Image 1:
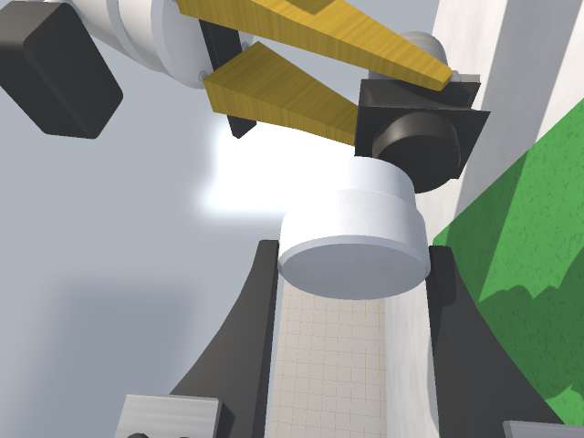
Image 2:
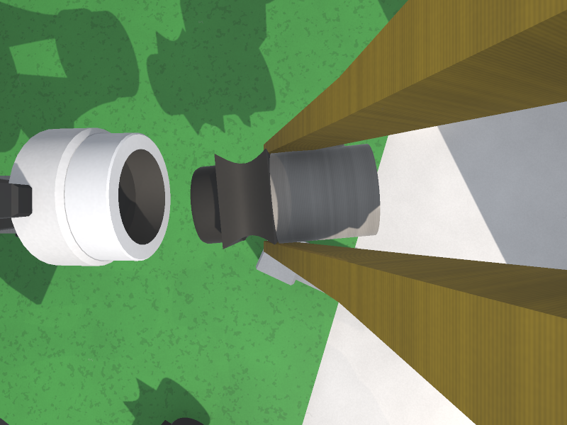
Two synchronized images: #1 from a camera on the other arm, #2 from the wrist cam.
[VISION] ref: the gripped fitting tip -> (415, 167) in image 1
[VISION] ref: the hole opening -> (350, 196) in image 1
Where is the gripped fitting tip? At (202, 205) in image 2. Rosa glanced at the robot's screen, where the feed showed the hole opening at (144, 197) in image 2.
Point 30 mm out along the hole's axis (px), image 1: (350, 122)
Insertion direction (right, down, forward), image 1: [-0.08, 0.86, -0.51]
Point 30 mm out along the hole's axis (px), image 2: (255, 196)
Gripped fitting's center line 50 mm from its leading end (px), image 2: (363, 190)
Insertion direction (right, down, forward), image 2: [-0.99, 0.00, 0.11]
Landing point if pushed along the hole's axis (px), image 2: (172, 205)
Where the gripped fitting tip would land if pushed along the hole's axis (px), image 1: (418, 194)
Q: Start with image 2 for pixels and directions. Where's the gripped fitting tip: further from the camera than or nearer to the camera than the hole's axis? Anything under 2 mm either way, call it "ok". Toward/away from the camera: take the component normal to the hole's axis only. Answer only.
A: Further
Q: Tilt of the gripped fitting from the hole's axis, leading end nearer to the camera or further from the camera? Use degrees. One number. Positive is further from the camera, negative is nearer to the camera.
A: -3
